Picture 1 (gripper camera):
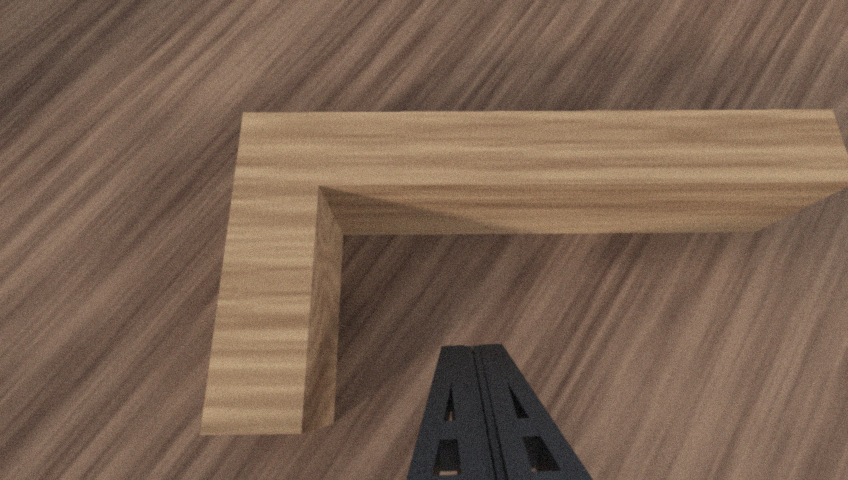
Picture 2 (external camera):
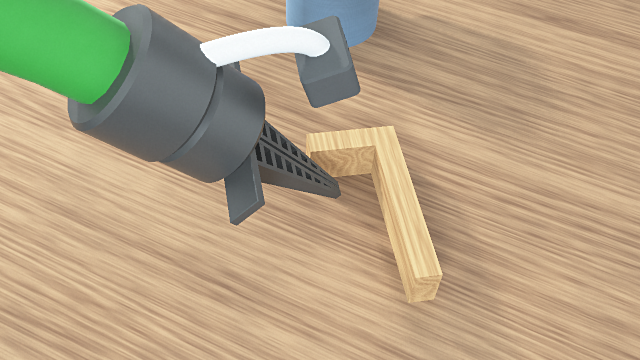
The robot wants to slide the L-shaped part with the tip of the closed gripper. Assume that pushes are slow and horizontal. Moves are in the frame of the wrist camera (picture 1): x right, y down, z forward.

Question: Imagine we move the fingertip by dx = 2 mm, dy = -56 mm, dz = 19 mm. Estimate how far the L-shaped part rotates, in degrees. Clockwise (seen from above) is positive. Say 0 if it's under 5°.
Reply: 0

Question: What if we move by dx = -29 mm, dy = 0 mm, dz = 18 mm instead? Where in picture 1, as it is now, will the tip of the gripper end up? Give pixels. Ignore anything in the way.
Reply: (341, 337)
